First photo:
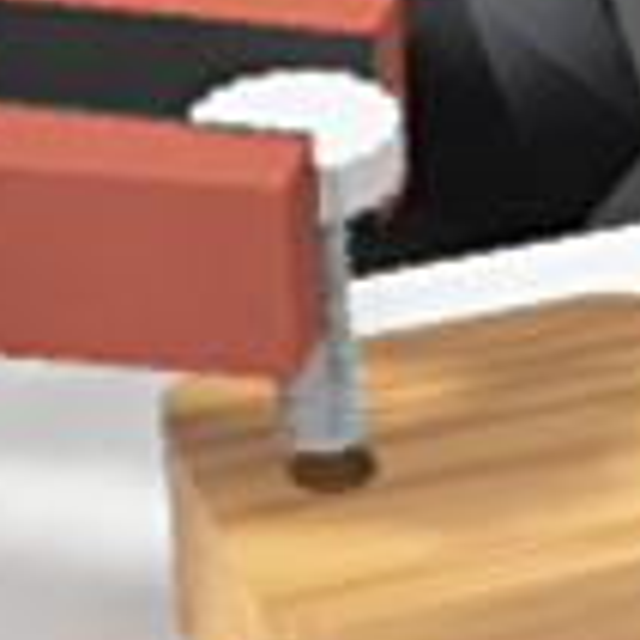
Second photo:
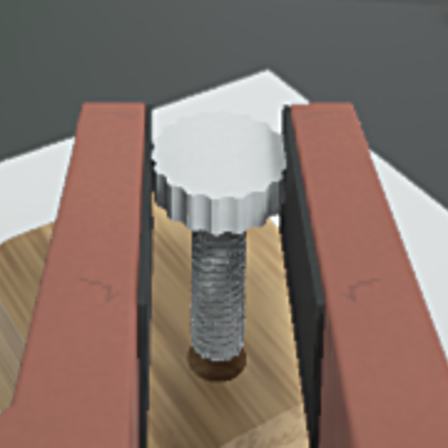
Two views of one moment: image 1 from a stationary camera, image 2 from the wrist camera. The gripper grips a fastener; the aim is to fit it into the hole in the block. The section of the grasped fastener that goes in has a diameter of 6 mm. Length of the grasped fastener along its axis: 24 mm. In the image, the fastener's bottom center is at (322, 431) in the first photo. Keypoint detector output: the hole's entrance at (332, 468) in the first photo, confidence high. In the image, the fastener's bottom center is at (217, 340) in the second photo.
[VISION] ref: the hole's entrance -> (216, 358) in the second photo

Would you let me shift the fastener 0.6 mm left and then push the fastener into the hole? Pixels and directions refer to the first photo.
No. That move goes the wrong way. Move the fastener 0.6 mm right. Then push it straight in.
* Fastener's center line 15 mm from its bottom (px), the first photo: (303, 243)
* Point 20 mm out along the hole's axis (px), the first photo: (315, 218)
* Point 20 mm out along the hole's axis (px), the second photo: (219, 205)
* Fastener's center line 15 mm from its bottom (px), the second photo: (219, 227)
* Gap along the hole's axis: 2.9 mm
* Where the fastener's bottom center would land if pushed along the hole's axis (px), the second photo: (216, 362)
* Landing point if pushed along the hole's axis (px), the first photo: (324, 467)
